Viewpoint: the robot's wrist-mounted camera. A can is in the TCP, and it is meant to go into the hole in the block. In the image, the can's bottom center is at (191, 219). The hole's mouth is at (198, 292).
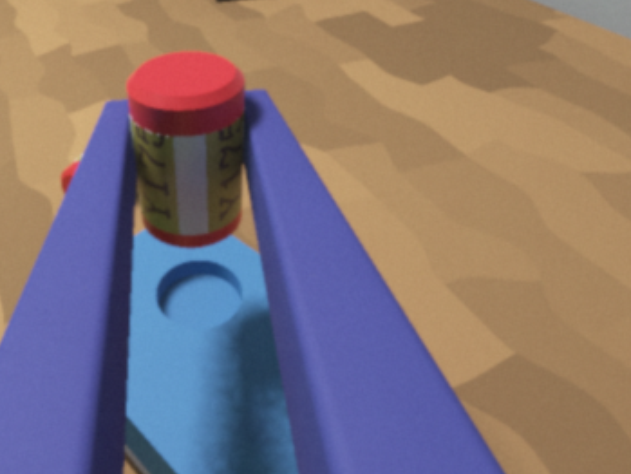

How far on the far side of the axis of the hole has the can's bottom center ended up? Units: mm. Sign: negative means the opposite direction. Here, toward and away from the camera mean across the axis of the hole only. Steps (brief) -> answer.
Bottom at (191, 219), hole at (198, 292)
Gap along the axis ≈ 39.4 mm
Pushed straight in, it lands at (198, 314)
Its miss has a component of 21.8 px nearer to the camera
Scale that way ≈ 2.66 px/mm
Offset = 21.8 / 2.66 = 8.2 mm
Answer: -8.2
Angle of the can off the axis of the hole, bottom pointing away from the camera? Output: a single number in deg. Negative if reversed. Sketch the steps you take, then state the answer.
Bottom at (191, 219)
30 mm back along its center line: (186, 117)
If it were straight, that would be at (184, 121)
The difference has a component of 4.1 px further from the camera
At about 2.49 px/mm, that's 4.1 / 2.49 = 1.6 mm
Its tail end leans asin(1.6 / 30) = 3° that way, so its bottom points nearer to the camera
Answer: -3
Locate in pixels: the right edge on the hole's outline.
(242, 290)
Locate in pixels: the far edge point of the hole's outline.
(196, 260)
